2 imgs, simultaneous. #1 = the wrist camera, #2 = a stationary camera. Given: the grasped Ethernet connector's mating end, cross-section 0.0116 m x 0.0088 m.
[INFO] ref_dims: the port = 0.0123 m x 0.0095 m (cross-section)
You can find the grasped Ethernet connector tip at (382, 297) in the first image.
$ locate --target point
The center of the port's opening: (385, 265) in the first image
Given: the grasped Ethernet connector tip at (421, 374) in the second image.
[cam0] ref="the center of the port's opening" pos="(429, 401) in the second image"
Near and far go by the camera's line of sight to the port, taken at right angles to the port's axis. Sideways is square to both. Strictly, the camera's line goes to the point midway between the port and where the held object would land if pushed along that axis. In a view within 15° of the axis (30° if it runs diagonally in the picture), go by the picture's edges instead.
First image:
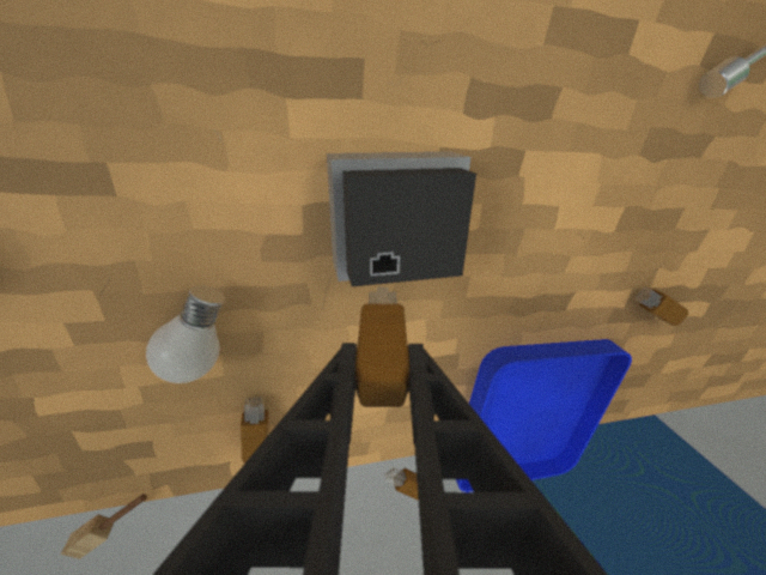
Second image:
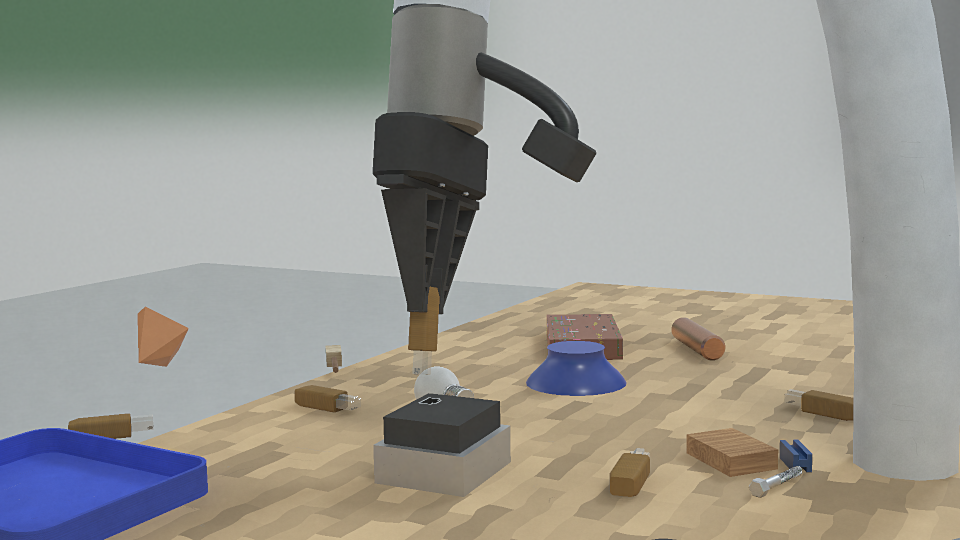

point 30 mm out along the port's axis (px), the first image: (403, 296)
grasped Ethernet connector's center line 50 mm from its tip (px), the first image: (382, 380)
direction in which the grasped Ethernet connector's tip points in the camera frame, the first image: [0.00, -0.50, 0.86]
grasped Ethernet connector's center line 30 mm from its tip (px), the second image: (423, 327)
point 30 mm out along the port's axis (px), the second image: (428, 354)
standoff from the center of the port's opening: 15 mm
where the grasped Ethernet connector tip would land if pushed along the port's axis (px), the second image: (421, 397)
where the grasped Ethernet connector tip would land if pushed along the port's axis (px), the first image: (375, 282)
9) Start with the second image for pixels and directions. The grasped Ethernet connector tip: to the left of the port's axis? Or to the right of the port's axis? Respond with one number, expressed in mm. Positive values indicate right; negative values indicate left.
-5
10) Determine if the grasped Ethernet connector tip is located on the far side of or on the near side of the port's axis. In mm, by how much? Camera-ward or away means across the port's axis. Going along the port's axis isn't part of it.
far side, 8 mm
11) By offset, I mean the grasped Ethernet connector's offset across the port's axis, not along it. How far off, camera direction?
8 mm too far from the camera.
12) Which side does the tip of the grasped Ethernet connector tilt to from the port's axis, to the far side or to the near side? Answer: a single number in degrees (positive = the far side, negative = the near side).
-13
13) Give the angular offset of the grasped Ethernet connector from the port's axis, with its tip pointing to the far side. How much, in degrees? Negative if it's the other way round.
-13
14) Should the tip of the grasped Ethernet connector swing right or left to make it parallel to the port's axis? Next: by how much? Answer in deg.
right, 4°
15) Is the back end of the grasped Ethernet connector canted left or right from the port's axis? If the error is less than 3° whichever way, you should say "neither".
right
